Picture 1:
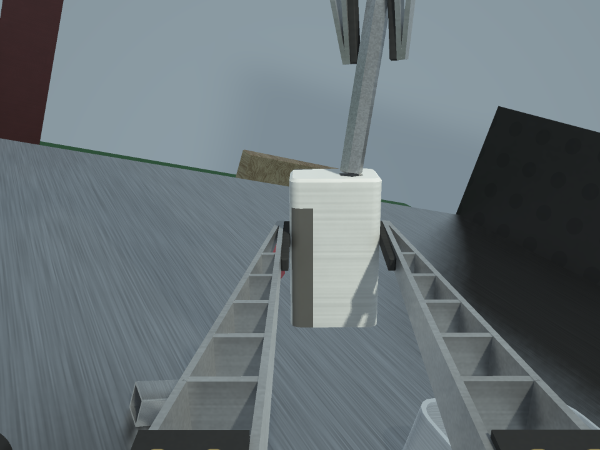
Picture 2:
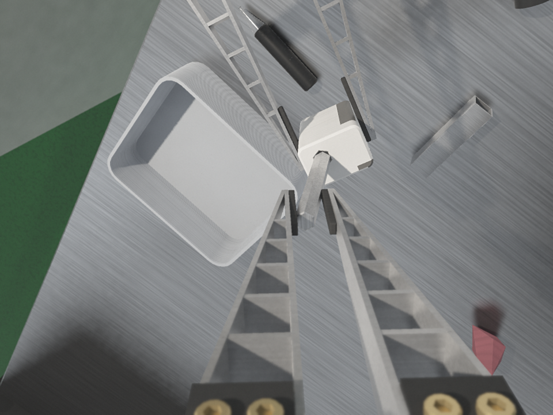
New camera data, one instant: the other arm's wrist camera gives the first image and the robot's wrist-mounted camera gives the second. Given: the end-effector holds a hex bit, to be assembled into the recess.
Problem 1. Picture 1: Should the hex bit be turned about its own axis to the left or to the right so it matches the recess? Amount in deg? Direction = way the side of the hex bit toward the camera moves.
22.0° right
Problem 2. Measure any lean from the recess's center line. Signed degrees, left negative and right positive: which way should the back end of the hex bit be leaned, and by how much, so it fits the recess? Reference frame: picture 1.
-8.0°
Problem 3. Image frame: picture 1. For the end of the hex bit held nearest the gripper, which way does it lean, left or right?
right
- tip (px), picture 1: (350, 172)
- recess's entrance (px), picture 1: (351, 174)
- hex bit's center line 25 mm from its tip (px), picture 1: (363, 93)
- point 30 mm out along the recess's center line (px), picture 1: (353, 78)
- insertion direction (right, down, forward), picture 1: [0.00, 0.96, 0.27]
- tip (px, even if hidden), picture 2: (322, 159)
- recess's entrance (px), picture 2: (322, 158)
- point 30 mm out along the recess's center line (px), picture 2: (324, 184)
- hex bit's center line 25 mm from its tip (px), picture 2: (315, 183)
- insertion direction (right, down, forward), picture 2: [0.06, -0.41, 0.91]
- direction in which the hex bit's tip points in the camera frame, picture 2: [0.19, -0.45, 0.87]
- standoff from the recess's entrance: 1 mm
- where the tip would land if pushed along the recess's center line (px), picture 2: (322, 158)
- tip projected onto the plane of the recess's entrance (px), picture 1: (350, 174)
